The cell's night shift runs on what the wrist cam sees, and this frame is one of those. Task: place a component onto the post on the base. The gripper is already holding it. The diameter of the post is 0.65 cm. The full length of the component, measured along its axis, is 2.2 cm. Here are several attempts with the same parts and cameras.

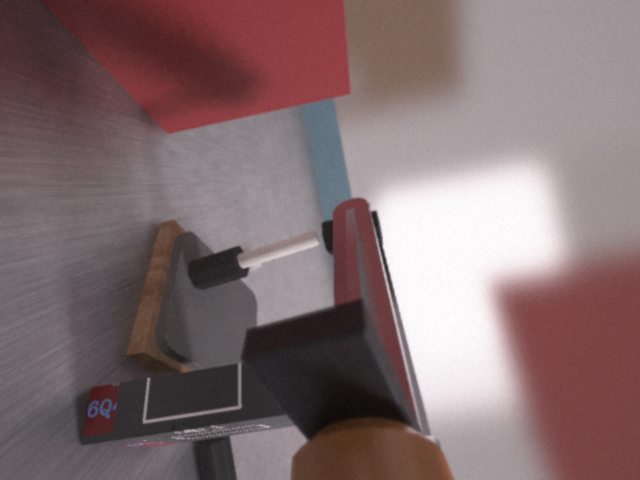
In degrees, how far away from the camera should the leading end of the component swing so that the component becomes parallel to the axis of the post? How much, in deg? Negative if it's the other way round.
-1
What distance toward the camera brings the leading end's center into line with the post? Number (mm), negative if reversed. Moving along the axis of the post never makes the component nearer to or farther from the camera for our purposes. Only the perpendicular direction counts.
+1.0
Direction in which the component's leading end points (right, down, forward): [-0.95, 0.19, 0.23]
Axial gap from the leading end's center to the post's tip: 3.4 mm

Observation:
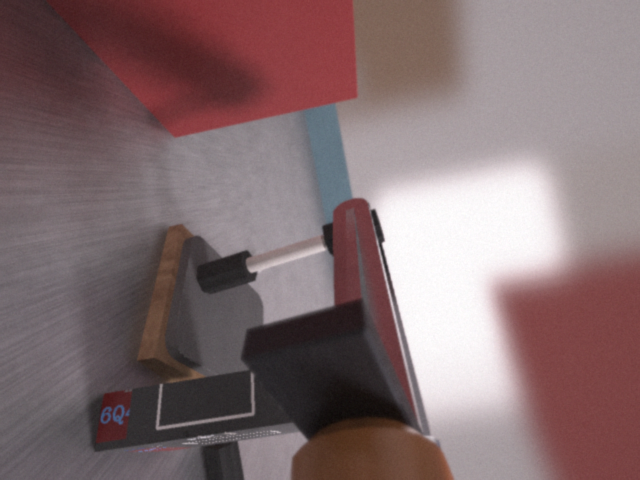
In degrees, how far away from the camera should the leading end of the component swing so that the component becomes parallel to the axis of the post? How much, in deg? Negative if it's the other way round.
0
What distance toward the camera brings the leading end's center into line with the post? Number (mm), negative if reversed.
0.0
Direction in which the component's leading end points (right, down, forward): [-0.93, 0.29, 0.21]
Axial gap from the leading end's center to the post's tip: 1.0 mm

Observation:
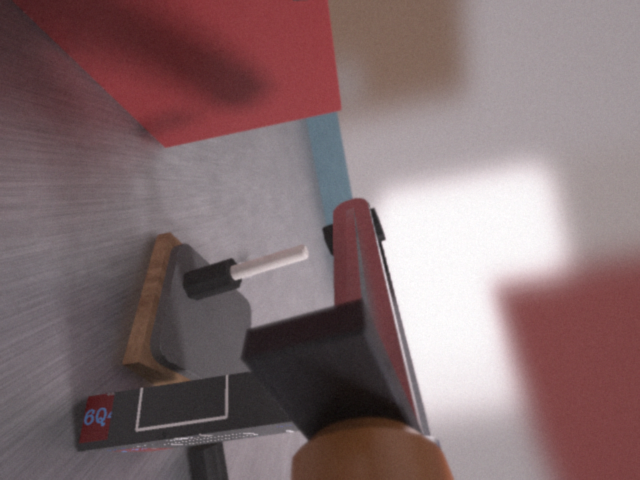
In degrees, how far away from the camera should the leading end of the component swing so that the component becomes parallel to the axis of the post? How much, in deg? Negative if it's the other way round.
0
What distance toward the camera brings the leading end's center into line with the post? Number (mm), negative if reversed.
-3.9
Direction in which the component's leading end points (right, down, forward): [-0.91, 0.35, 0.22]
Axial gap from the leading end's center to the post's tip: 11.3 mm

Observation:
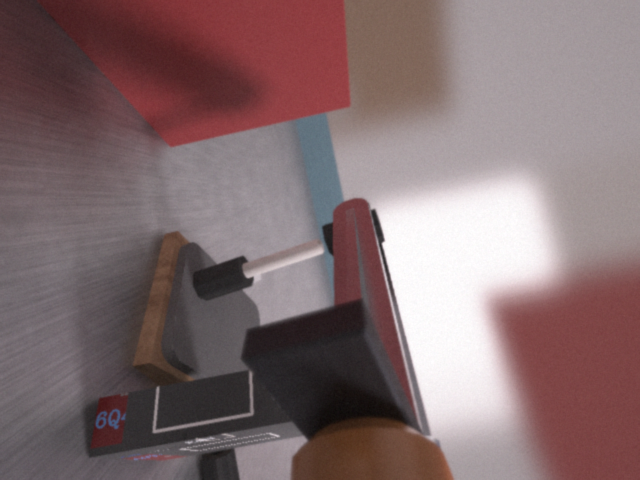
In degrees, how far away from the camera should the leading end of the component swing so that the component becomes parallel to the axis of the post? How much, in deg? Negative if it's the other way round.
-2
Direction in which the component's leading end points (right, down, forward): [-0.93, 0.29, 0.21]
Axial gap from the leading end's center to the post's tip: 3.1 mm

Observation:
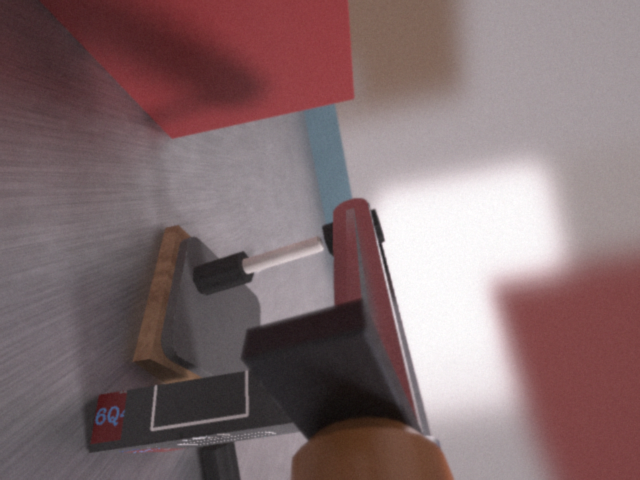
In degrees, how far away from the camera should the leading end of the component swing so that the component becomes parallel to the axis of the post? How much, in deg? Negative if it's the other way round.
0
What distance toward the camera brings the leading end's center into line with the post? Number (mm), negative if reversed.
0.0
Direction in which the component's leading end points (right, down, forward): [-0.93, 0.29, 0.21]
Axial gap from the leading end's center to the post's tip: 2.7 mm

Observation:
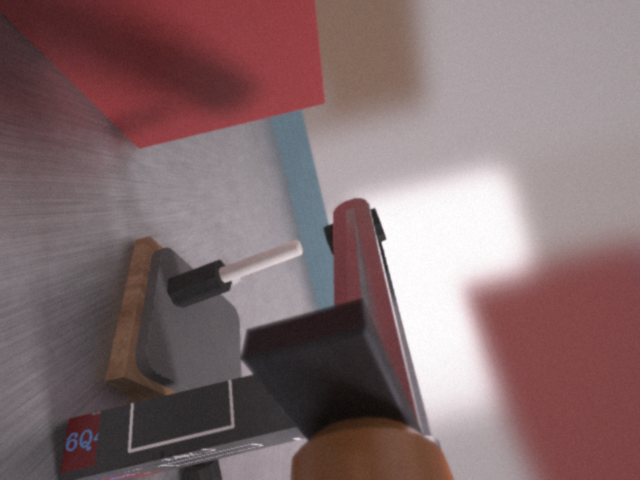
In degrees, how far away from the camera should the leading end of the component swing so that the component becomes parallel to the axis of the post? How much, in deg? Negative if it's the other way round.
0
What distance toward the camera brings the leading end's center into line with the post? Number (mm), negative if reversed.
+2.3
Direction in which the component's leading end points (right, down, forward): [-0.93, 0.34, 0.14]
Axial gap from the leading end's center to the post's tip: 11.4 mm

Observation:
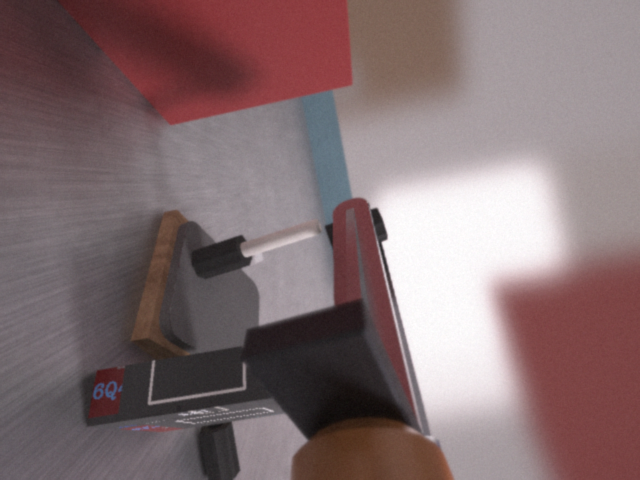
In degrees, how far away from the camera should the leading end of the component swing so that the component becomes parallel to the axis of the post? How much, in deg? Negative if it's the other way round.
+10
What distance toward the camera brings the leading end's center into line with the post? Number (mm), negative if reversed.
-3.0
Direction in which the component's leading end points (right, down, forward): [-0.94, 0.33, 0.04]
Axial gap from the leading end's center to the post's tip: 2.6 mm

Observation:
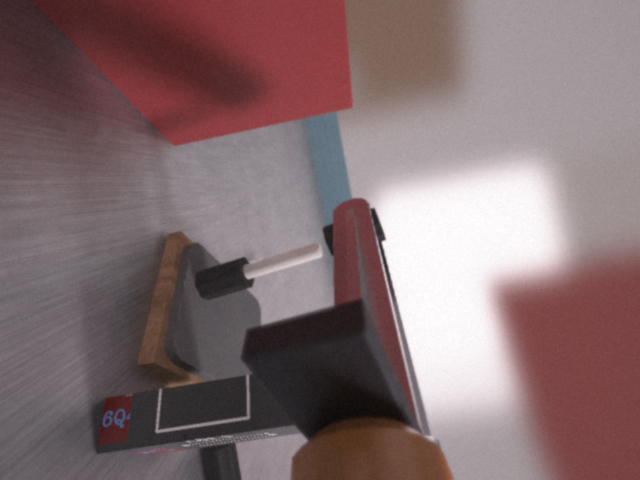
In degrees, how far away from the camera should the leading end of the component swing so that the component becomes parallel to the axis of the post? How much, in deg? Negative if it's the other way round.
0
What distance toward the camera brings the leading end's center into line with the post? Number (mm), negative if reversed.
-4.0
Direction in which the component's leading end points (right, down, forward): [-0.91, 0.35, 0.21]
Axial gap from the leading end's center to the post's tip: 5.1 mm
